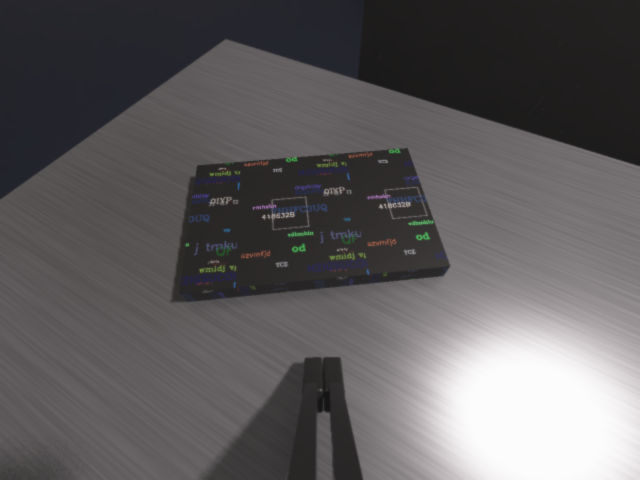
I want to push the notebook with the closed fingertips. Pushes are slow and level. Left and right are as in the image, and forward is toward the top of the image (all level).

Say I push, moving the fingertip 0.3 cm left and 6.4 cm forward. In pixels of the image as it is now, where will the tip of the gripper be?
(317, 246)

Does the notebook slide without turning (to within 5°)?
Yes.
